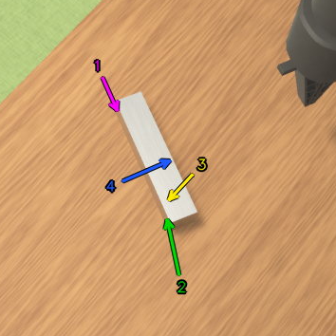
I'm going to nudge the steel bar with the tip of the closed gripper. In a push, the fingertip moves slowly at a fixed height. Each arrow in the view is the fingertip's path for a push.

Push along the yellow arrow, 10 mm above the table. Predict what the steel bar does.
It slides, and turns clockwise by about 20° (seen from above).
